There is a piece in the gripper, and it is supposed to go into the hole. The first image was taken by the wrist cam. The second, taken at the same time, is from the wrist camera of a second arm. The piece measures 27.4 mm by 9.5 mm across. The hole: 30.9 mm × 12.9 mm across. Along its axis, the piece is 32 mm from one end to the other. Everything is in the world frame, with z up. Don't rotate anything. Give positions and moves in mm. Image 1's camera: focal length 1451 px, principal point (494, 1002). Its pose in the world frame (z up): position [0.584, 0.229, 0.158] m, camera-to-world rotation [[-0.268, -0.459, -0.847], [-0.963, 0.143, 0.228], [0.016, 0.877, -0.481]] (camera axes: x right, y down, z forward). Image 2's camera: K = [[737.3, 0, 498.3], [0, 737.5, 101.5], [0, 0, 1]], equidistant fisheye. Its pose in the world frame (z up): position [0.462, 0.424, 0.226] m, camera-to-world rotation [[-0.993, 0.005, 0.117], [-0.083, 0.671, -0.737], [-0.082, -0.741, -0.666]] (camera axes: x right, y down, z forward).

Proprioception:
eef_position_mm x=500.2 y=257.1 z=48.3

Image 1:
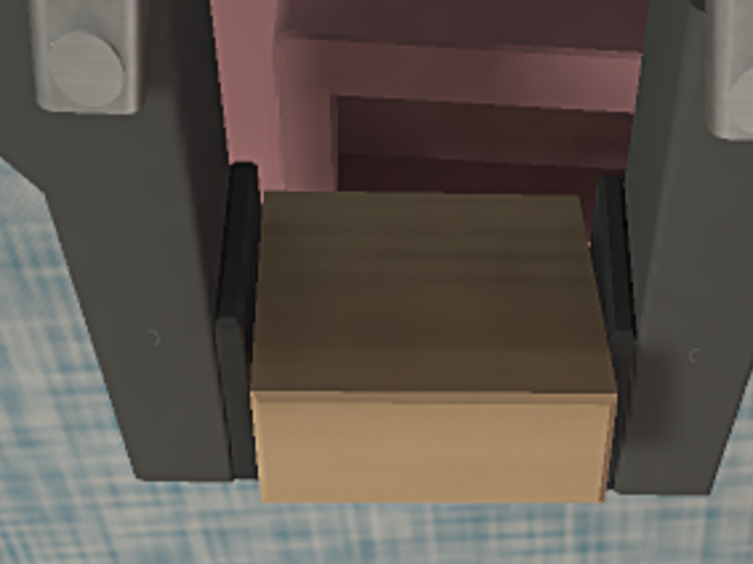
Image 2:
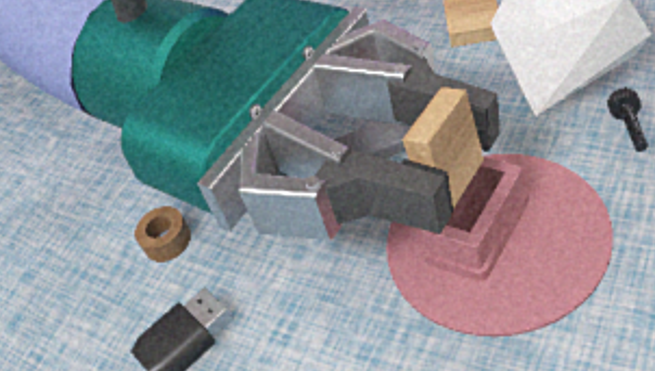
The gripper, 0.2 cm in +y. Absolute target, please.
x=500.2 y=259.1 z=48.3
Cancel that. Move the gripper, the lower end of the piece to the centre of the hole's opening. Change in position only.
x=-3.7 y=-6.0 z=-13.7
